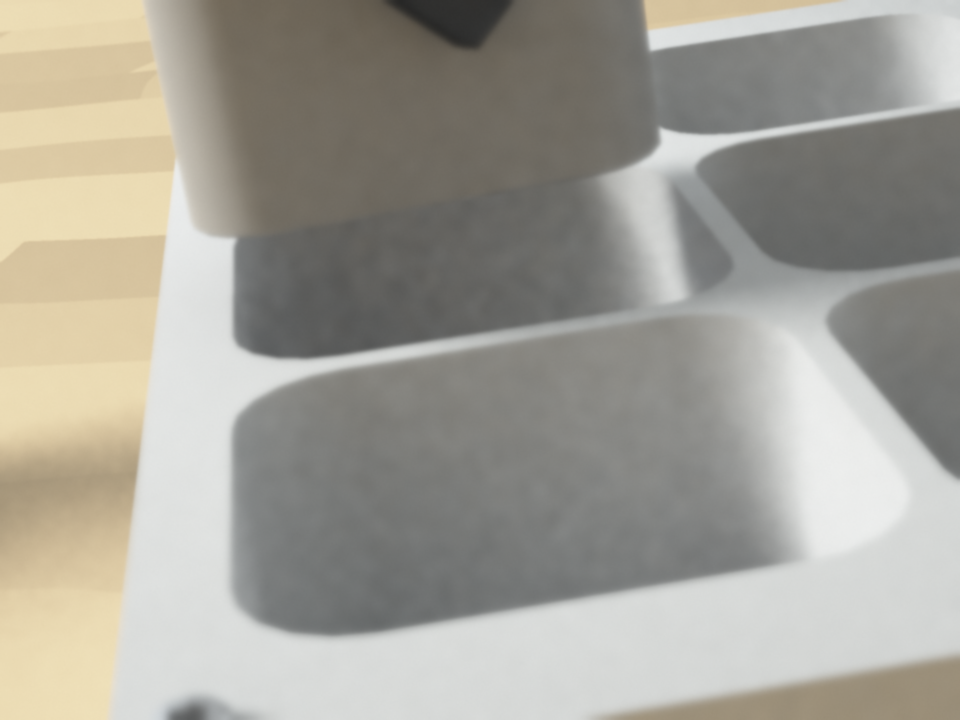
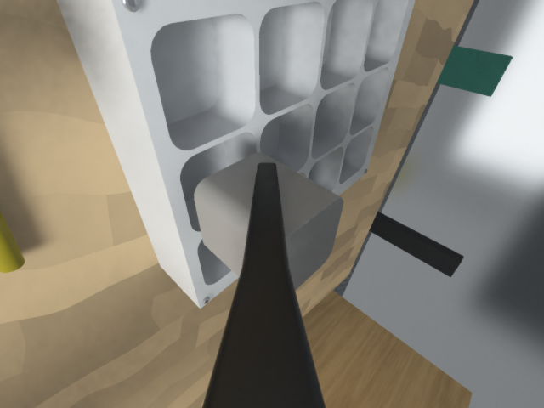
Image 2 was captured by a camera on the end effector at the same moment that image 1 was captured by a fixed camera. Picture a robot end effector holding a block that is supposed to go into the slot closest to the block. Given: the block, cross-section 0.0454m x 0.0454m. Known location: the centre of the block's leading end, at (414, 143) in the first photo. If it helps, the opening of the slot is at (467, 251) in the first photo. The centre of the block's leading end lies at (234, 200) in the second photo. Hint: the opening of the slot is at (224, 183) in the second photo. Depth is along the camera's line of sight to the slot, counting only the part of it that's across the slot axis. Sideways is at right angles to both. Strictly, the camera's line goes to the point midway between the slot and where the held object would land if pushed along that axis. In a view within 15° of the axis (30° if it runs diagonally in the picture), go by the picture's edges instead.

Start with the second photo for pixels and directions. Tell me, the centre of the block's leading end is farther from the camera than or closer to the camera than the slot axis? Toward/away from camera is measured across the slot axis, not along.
Closer

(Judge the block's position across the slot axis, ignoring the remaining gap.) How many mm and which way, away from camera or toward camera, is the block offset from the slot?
0.8 mm toward the camera.

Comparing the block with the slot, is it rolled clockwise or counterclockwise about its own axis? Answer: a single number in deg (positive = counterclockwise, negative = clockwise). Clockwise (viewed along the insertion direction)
-0.1

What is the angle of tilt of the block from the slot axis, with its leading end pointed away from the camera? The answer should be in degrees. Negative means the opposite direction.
0.9

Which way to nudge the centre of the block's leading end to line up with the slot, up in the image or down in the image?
Up
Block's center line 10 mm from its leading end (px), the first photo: (398, 48)
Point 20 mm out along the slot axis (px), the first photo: (442, 66)
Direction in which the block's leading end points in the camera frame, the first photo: [0.15, 0.92, 0.37]
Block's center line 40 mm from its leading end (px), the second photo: (291, 241)
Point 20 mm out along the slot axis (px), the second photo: (249, 200)
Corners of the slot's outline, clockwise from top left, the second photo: (176, 163), (256, 126), (257, 197), (194, 238)
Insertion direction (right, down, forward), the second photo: [-0.73, -0.46, 0.51]
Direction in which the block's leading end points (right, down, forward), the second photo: [-0.71, -0.48, 0.52]
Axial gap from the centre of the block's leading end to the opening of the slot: 12.9 mm
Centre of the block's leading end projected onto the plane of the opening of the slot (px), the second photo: (219, 189)
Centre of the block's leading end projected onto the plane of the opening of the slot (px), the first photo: (431, 262)

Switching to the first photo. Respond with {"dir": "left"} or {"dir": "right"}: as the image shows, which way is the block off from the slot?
{"dir": "left"}

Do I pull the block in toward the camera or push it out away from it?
Push it out away from the camera, 2.2 mm.
